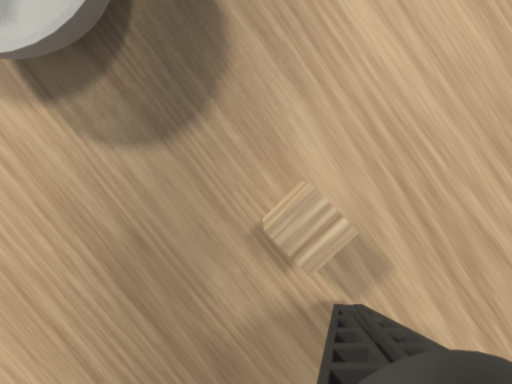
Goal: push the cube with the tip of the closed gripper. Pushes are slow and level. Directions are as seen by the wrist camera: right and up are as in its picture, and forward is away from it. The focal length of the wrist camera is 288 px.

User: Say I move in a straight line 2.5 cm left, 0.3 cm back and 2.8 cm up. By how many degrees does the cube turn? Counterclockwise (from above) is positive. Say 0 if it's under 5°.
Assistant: -32
